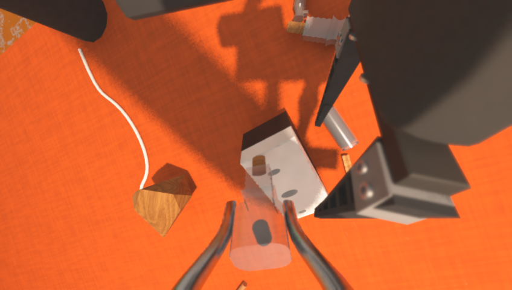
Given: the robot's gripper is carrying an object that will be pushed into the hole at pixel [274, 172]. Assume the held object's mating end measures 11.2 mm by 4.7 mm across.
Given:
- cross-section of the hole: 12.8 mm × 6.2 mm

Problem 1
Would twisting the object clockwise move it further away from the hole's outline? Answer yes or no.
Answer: Yes

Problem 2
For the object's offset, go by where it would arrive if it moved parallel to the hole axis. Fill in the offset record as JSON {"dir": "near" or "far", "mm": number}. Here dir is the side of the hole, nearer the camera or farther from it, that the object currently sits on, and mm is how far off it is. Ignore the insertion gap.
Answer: {"dir": "near", "mm": 18.4}

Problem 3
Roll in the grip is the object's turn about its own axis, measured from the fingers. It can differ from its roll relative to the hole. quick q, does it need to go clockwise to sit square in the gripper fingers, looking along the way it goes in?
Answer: yes

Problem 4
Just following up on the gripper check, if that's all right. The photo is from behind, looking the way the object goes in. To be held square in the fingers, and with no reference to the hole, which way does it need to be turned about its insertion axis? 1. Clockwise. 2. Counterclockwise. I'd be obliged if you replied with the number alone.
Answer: 1

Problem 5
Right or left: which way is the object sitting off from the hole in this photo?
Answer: left

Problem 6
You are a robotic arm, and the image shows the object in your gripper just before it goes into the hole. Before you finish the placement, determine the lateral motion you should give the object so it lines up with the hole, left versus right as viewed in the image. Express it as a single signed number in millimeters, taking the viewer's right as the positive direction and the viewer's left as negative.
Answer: +12.6 mm

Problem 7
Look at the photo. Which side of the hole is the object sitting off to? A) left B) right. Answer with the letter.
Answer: A
